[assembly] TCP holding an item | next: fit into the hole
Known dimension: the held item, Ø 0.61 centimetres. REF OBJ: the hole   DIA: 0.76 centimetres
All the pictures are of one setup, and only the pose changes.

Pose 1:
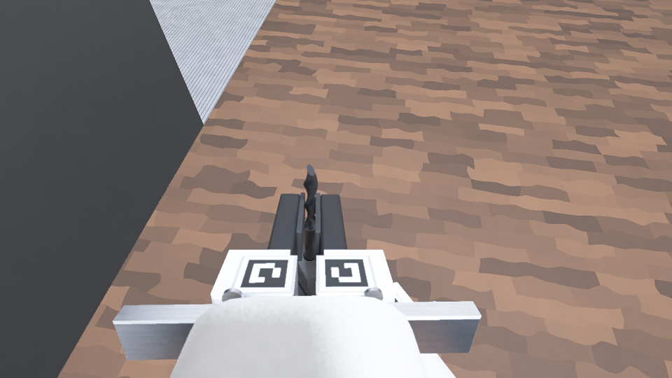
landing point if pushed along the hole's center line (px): (309, 256)

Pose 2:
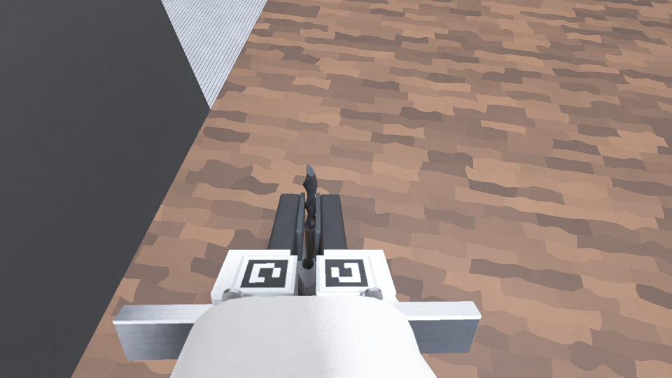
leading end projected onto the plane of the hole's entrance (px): (310, 263)

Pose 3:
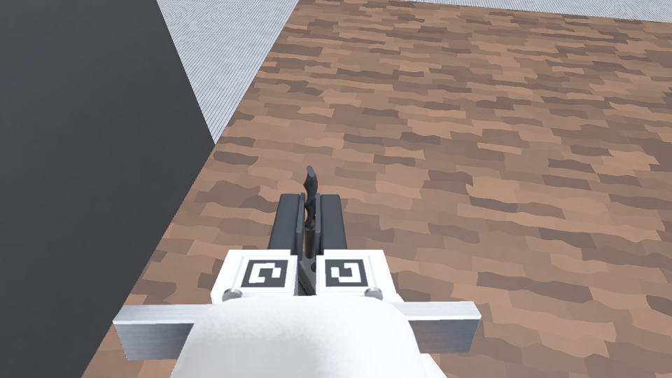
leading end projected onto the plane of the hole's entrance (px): (310, 269)

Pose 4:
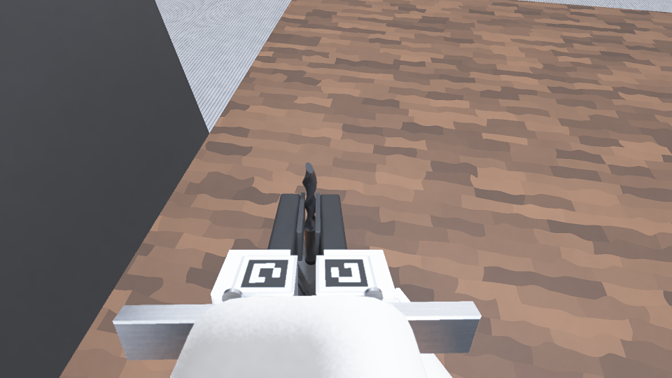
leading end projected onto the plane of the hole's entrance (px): (310, 259)

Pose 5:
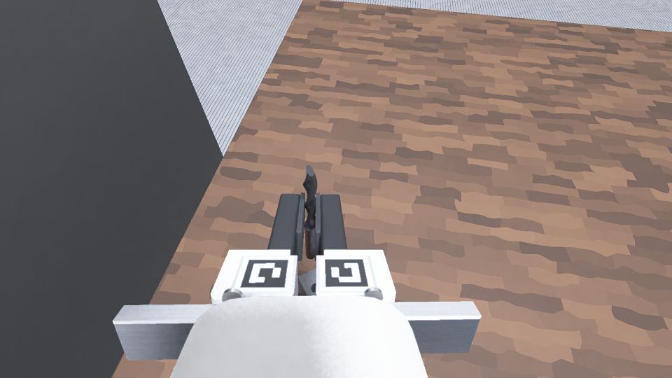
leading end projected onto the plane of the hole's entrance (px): (311, 288)

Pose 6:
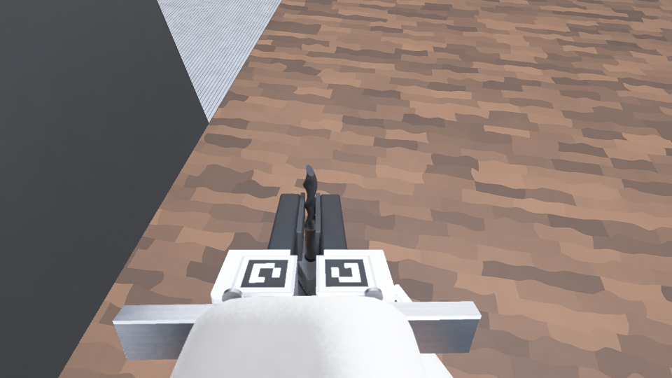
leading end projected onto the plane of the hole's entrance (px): (310, 256)

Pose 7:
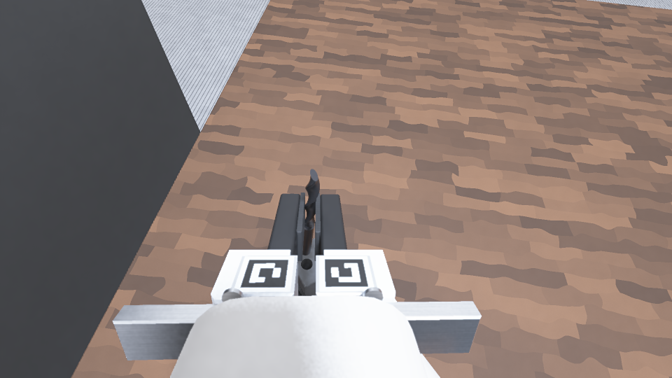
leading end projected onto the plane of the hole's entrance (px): (305, 265)

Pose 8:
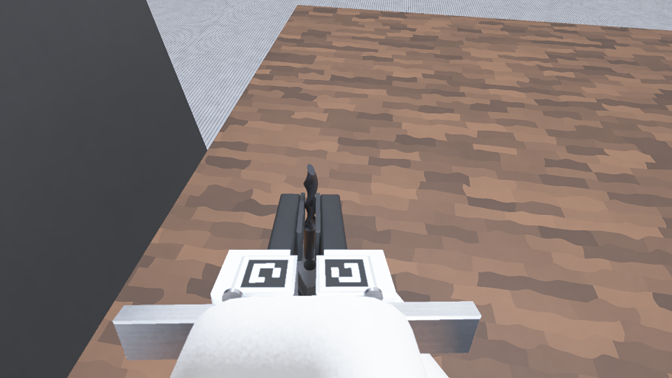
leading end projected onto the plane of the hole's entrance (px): (309, 264)
